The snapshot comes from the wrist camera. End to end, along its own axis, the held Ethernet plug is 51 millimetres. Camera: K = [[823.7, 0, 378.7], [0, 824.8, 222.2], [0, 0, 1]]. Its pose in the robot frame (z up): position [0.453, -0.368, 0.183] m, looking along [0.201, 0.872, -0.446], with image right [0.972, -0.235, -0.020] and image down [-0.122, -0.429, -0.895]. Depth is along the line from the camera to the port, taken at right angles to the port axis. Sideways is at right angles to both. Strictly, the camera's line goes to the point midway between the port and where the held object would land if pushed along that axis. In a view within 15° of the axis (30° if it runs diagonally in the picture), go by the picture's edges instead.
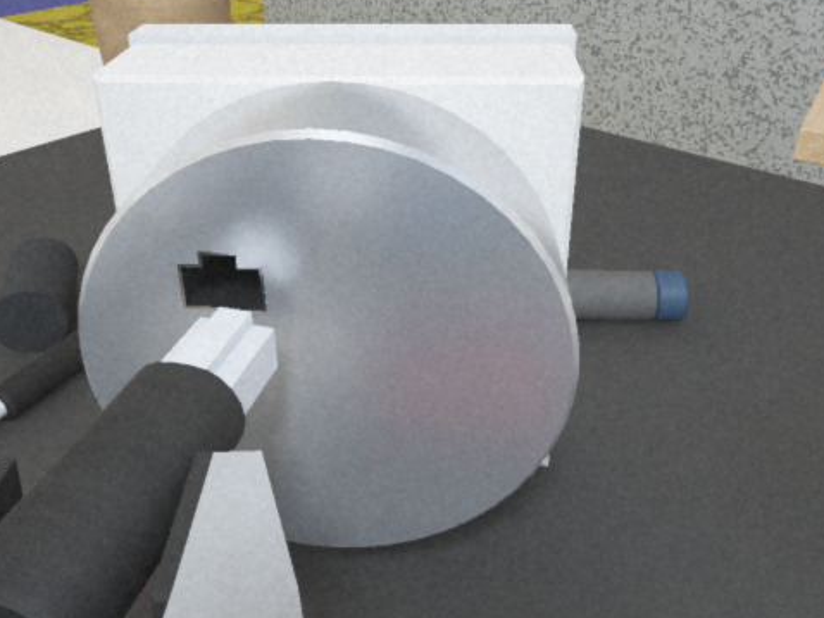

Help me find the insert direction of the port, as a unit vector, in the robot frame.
[0.31, 0.95, 0.00]

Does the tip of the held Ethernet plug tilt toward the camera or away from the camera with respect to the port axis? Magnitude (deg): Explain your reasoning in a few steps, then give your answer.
If it were straight, the held Ethernet plug would be seen about 37° from end-on
It's seen about 43° from end-on
Its tail end leans 43 - 37 = 6° away from the camera, so its tip points toward the camera
Answer: toward, 6°

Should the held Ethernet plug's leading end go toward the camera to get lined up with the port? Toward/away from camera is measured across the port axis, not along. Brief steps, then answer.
Tip at [239, 340], port at [222, 287]
Gap along the axis ≈ 5.6 mm
Pushed straight in, it lands at [248, 319]
Its miss has a component of 19.5 px away from the camera
Scale that way ≈ 5.5 px/mm
Offset = 19.5 / 5.5 = 3.5 mm
Answer: yes

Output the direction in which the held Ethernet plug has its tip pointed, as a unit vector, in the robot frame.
[0.50, 0.86, 0.00]

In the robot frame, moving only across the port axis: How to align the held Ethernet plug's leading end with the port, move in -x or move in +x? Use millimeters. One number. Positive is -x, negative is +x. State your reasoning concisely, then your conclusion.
Move right ≈ -5.5 mm, along [0.86, -0.28, -0.43]
Move away from the camera ≈ -3.5 mm, along [-0.41, 0.14, -0.90]
x: -5.5 × 0.86 + -3.5 × -0.41 = -3.3 mm
Answer: 3.3

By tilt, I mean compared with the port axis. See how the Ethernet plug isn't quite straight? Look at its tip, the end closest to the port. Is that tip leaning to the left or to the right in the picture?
Right

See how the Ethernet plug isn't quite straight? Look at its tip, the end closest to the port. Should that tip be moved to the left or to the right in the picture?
Left

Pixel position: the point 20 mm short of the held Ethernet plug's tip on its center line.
[171, 429]

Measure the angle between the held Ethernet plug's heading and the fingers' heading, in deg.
19°

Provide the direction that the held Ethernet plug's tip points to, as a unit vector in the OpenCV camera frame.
[0.29, -0.43, 0.86]

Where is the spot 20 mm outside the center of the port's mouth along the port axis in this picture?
[182, 368]

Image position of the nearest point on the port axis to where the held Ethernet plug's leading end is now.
[212, 307]

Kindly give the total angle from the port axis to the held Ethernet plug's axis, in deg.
12°
